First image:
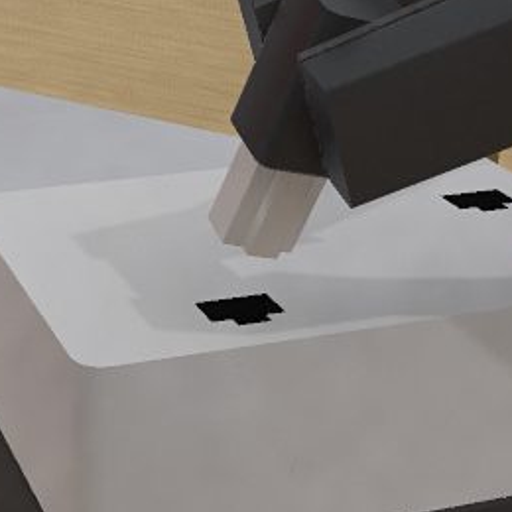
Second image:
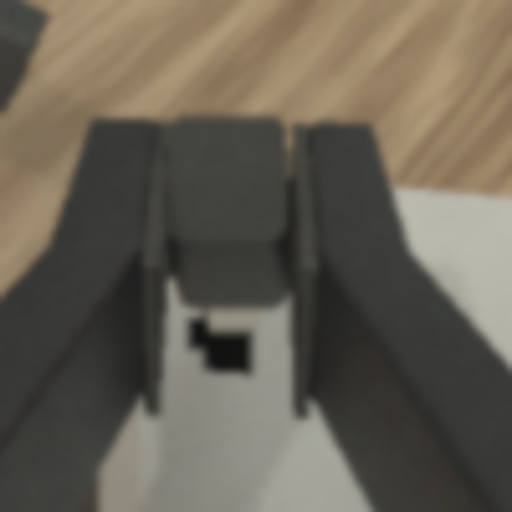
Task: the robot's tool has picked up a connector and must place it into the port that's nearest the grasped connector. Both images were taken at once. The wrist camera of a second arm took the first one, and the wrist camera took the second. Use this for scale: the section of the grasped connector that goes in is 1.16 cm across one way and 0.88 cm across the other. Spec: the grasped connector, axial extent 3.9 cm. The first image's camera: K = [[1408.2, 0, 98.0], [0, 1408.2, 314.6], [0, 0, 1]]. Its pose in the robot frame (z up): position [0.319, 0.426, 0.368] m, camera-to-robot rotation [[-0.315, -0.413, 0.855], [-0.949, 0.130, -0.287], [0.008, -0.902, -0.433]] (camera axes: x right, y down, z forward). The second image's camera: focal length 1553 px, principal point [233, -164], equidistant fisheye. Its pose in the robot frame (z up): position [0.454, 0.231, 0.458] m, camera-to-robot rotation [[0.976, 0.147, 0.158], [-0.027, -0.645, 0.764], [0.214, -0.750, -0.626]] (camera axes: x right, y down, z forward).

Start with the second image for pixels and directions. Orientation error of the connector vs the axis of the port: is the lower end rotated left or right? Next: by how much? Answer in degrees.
8 deg right
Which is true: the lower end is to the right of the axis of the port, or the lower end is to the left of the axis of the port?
Left
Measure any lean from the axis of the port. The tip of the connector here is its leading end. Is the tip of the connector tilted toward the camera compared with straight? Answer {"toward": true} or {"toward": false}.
{"toward": false}
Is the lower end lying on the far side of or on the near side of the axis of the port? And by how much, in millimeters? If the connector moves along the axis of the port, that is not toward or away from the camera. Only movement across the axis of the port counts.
1 mm to the near side
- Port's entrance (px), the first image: [239, 307]
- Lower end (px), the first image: [248, 236]
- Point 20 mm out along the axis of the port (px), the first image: [246, 183]
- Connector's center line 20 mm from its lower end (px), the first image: [303, 120]
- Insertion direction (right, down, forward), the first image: [-0.01, 0.90, 0.43]
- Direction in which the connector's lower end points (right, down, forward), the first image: [-0.32, 0.78, 0.54]
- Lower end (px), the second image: [235, 288]
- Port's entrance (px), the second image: [228, 336]
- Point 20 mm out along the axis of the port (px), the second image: [261, 257]
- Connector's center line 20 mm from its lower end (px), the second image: [231, 236]
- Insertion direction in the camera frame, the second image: [-0.21, 0.75, 0.63]
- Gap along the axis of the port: 12 mm
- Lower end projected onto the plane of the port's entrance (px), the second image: [216, 335]
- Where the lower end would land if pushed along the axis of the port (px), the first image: [244, 311]
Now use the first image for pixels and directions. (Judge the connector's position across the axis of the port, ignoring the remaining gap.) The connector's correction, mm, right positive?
-1 mm
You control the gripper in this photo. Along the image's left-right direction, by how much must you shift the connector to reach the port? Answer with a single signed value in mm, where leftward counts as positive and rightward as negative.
+1 mm
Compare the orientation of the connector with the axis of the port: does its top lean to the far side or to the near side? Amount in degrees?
7 deg to the near side
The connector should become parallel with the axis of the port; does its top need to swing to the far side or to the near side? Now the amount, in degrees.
7 deg to the far side
